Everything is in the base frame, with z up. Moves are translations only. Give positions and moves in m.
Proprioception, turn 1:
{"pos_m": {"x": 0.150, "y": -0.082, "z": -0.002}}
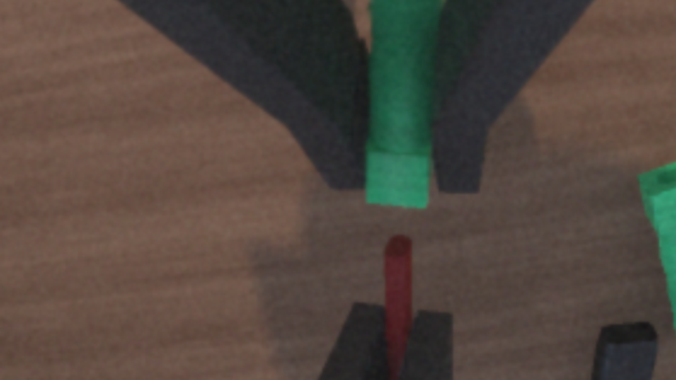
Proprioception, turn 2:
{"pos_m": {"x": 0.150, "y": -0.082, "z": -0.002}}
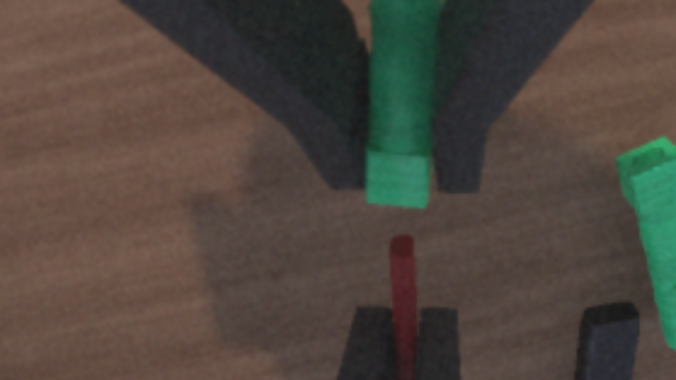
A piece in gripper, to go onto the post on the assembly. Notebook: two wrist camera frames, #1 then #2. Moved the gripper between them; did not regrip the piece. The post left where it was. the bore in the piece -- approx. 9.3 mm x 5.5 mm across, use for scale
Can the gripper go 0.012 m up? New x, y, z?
{"x": 0.150, "y": -0.082, "z": 0.010}
